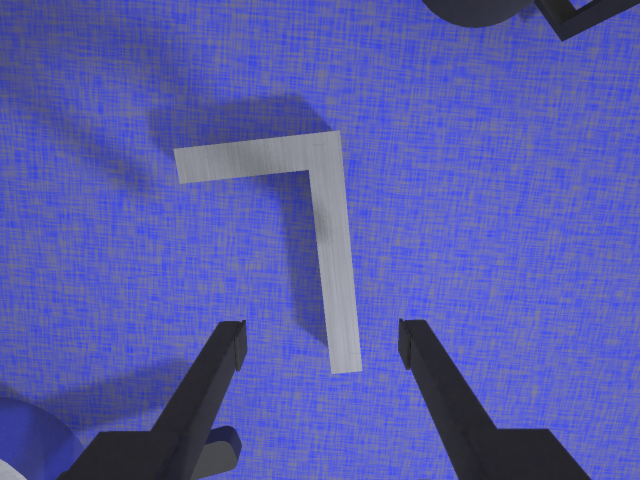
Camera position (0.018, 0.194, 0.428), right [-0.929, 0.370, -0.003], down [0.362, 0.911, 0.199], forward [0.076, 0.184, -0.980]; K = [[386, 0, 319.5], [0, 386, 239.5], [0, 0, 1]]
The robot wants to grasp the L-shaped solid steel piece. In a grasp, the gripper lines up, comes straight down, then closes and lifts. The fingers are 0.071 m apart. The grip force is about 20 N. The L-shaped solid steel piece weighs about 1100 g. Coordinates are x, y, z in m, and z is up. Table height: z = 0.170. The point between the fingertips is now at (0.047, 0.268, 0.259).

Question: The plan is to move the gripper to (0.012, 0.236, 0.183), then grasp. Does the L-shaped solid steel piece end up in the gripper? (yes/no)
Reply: yes

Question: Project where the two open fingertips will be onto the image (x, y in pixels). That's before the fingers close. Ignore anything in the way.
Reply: (299, 221) and (410, 220)

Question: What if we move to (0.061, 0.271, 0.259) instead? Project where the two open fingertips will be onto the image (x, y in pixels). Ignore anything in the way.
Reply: (222, 351) and (372, 350)

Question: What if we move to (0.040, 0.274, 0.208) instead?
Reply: (276, 302) and (394, 301)
